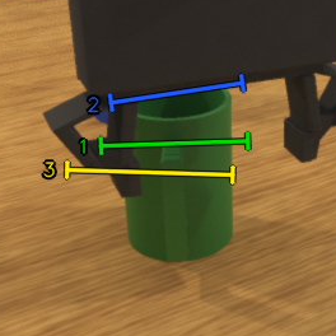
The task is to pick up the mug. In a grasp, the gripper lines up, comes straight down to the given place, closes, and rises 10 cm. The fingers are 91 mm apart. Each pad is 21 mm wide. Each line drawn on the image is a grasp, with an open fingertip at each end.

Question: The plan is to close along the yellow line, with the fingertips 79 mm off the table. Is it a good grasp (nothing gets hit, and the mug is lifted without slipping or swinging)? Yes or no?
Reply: Yes
